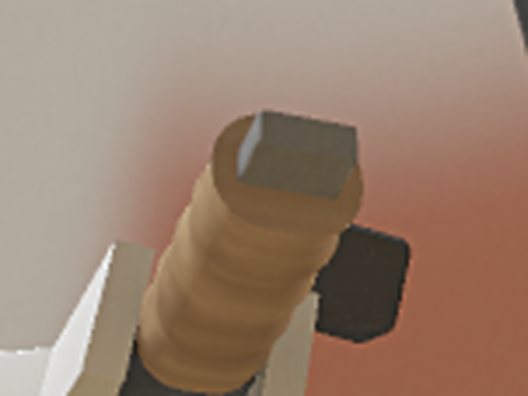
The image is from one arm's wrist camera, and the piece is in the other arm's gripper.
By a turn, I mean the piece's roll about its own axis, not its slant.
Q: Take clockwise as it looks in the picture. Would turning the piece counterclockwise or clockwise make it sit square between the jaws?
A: clockwise
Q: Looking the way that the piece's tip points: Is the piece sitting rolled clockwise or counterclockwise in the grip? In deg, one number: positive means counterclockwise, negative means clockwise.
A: -7.0
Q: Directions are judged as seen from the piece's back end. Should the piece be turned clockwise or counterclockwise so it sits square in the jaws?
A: counterclockwise
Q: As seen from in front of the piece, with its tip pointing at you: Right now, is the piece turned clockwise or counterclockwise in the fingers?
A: counterclockwise
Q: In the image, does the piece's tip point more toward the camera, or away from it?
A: toward
